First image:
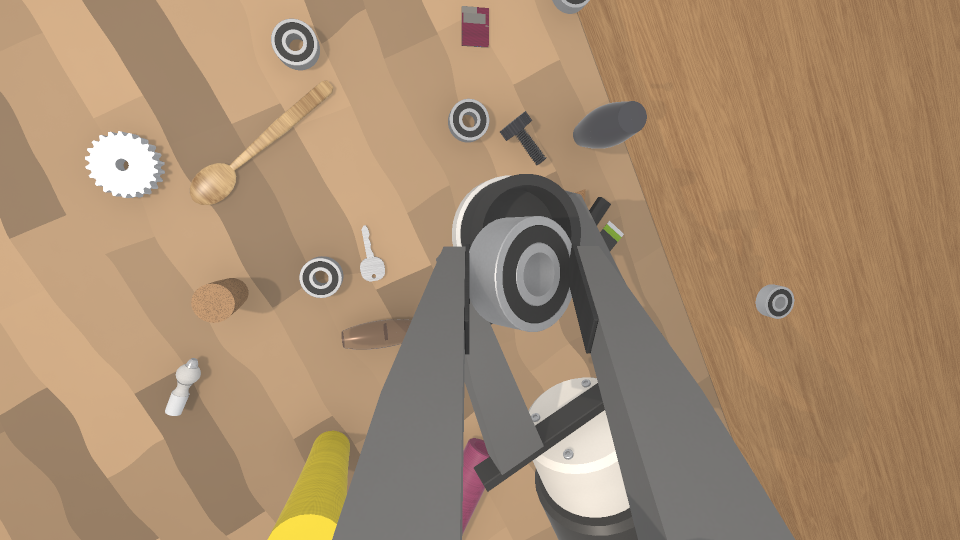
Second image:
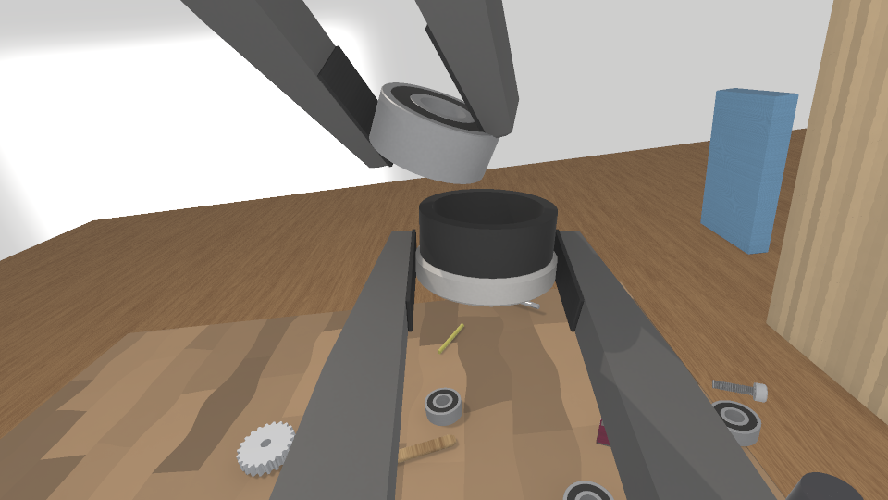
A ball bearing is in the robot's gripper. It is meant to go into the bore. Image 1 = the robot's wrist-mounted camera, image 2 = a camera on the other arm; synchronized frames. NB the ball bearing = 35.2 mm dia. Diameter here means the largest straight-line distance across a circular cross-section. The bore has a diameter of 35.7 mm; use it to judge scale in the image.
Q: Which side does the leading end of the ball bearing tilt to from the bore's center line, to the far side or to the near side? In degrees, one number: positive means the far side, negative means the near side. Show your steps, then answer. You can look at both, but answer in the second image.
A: If it were straight, the ball bearing would be seen about 80° from end-on
It's seen about 70° from end-on
Its rear end leans 80 - 70 = 10° to the near side, so its leading end points to the far side
=> 10

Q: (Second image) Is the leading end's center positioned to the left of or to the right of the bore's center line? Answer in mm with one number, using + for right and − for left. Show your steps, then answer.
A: Leading end at [428, 153], bore at [487, 206]
Gap along the axis ≈ 17.4 mm
Pushed straight in, it lands at [428, 210]
Its miss has a component of 58.5 px left
Scale that way ≈ 3.18 px/mm
Offset = 58.5 / 3.18 = 18.4 mm
=> -18.4

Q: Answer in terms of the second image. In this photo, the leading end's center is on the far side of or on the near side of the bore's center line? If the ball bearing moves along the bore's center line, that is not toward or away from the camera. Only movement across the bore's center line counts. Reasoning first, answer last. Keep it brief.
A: The second image: leading end at [428, 153], bore at [487, 206]
The first image: leading end at [508, 271], bore at [528, 233]
Let g be the gap along the axis, d the offset away from the second image's camera, and s the offset to the right in the second image
s ≈ -18.4 mm
In the second image it looks 14.8 mm out along the axis: 0.96 g + 0.29 d + 0.02 s = 14.8
In the first image it looks 12.2 mm across the axis (down is positive): -0.92 d - 0.4 s = 12.2
Solving: g = 17.4 mm, d = -5.3 mm
=> near side

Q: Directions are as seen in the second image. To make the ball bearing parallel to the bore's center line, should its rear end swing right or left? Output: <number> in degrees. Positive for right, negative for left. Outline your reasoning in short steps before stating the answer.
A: Leading end at [428, 153]
10 mm back along its center line: [438, 121]
If it were straight, that would be at [427, 117]
The difference has a component of 11.6 px right
At about 3.53 px/mm, that's 11.6 / 3.53 = 3.3 mm
Its rear end leans asin(3.3 / 10) = 19° that way, so its leading end points left
=> -19
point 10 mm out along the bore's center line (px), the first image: [539, 233]
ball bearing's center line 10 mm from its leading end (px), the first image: [530, 273]
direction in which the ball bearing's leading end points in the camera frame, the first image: [-0.62, -0.06, 0.78]
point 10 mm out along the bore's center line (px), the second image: [488, 175]
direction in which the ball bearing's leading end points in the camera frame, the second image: [-0.32, 0.79, 0.52]
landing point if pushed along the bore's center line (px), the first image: [491, 268]
